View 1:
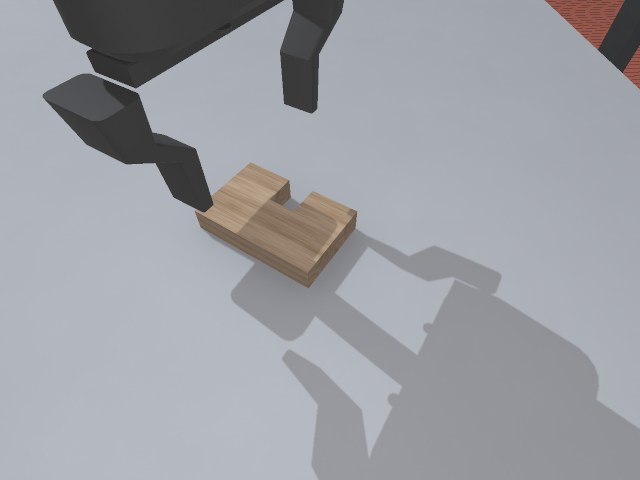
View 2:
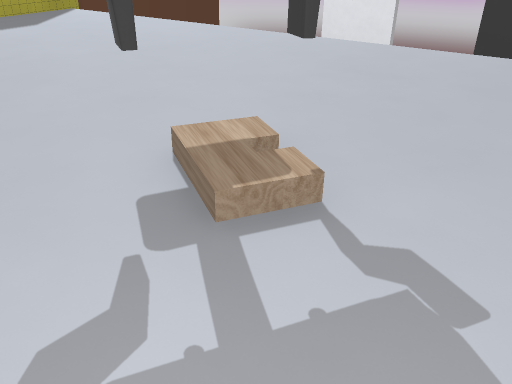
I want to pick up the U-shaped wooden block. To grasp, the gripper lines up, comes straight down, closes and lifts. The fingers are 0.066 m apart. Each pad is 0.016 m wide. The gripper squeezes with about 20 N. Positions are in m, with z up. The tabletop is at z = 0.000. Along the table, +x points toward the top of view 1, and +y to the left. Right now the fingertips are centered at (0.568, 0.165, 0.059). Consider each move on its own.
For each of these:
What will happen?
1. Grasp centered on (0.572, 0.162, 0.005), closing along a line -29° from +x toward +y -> It's held firmly, and lifts cleanly.
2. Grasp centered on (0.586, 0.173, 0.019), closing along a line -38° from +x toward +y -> The fingers miss it, and close on air.
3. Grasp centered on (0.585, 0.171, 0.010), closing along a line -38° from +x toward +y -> It's held firmly, and lifts cleanly.
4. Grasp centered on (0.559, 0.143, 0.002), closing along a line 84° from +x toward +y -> A finger hits the U-shaped wooden block on the way in.
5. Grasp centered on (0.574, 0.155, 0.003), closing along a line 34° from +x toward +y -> A finger hits the U-shaped wooden block on the way in.
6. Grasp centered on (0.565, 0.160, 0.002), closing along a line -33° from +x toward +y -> It's held firmly, and lifts cleanly.
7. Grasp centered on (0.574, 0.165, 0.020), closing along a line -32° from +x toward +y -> The fingers miss it, and close on air.
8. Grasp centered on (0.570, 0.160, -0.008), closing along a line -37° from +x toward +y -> A finger hits the table on the way in.
